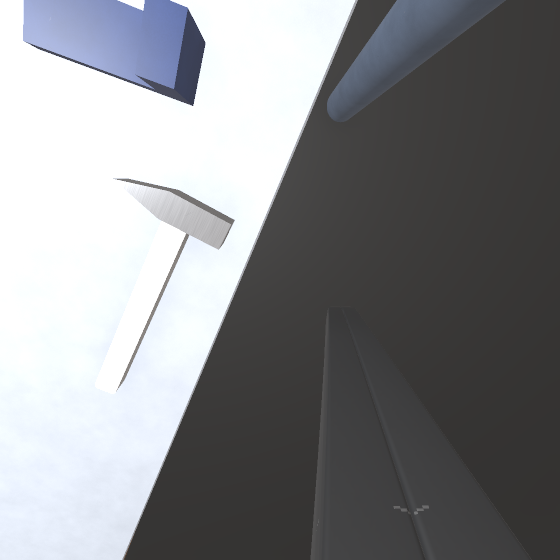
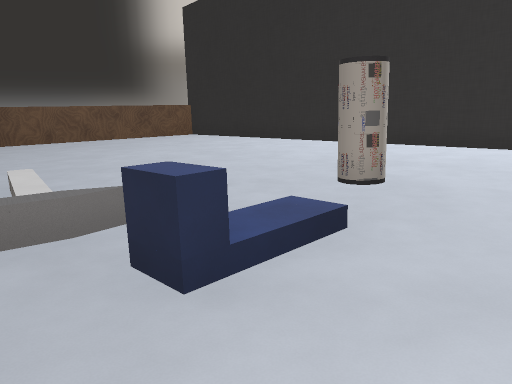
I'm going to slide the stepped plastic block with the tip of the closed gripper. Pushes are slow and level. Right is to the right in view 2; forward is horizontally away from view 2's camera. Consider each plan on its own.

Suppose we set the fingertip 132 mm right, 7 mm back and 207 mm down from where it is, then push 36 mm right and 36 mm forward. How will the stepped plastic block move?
It slides along with almost no turn.

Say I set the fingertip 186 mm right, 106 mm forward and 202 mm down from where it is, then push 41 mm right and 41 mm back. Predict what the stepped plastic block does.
It slides, and turns clockwise by about 35° (seen from above).

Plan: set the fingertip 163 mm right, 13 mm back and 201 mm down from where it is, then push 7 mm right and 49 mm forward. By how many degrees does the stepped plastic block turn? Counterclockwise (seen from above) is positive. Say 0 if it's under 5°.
-14

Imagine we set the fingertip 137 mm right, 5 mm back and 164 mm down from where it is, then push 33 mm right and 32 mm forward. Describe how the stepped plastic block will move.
It slides along with almost no turn.

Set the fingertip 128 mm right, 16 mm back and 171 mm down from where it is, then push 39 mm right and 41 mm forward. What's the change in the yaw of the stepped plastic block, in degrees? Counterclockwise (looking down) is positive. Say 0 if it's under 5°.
0

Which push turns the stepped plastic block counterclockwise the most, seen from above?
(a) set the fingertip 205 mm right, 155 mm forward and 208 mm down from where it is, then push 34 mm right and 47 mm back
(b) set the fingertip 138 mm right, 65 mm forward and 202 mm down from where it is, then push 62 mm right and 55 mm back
(b)
